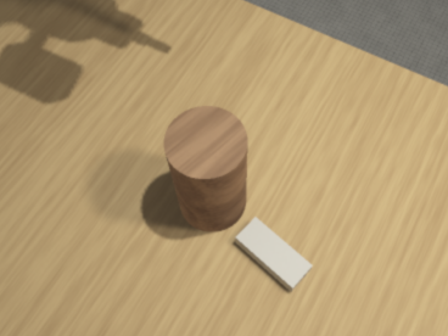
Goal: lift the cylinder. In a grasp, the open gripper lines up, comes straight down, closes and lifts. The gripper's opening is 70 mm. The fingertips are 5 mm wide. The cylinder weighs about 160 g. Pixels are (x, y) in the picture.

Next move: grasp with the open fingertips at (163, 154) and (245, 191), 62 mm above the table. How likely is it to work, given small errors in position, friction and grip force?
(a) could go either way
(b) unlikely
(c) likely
c
